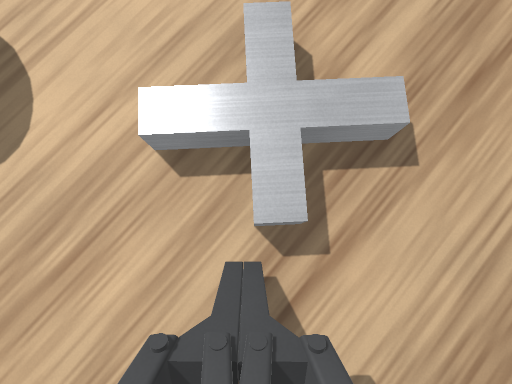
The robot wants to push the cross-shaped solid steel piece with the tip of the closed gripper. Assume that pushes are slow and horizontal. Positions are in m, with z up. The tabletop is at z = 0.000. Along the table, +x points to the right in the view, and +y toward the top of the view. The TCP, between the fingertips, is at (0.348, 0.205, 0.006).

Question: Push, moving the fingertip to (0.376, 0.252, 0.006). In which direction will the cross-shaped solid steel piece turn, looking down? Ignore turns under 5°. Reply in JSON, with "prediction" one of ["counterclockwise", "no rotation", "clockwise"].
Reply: {"prediction": "counterclockwise"}
